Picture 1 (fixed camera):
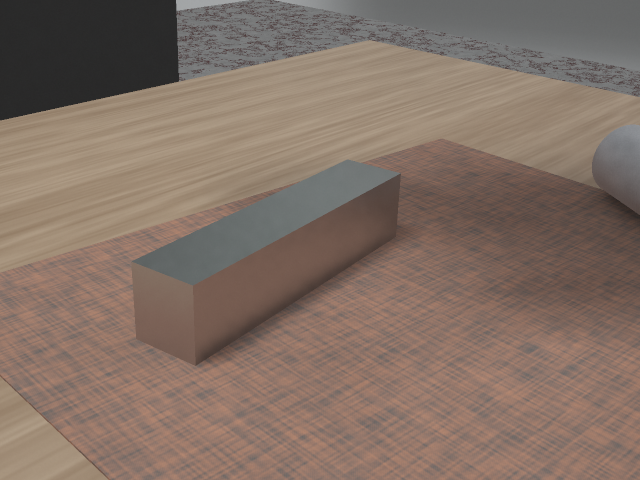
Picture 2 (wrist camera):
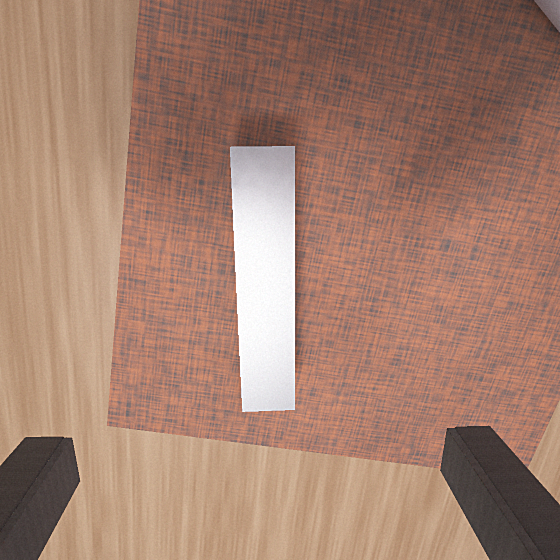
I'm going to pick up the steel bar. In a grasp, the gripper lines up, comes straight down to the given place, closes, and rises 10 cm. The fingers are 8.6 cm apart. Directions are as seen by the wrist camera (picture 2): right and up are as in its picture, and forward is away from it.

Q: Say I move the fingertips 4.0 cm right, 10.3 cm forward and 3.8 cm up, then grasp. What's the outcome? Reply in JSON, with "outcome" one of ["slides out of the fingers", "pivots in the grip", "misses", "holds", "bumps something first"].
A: {"outcome": "bumps something first"}

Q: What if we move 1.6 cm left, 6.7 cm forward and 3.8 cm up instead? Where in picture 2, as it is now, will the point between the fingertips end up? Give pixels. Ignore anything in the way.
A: [229, 287]

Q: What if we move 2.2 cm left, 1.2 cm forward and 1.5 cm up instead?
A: [183, 378]

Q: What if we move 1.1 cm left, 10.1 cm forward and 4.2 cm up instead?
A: [249, 278]

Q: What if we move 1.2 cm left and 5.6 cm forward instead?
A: [238, 389]
